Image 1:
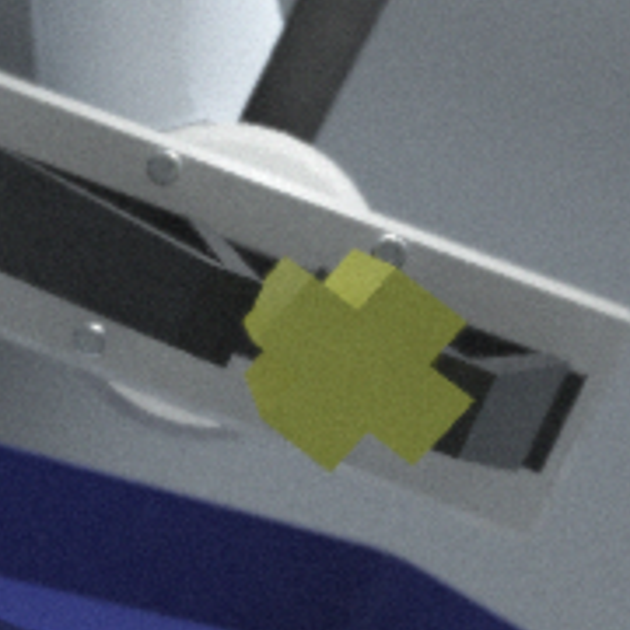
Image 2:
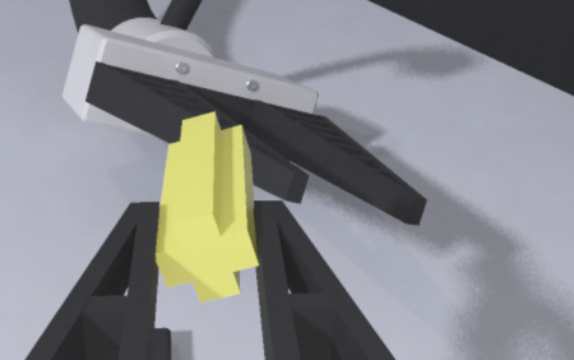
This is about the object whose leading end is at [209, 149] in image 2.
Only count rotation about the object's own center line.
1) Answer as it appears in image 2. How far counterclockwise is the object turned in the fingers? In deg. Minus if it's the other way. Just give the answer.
17
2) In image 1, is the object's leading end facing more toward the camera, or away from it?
toward
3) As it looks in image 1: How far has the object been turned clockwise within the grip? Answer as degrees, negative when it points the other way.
17
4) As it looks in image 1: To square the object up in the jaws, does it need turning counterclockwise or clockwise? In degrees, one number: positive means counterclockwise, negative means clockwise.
17
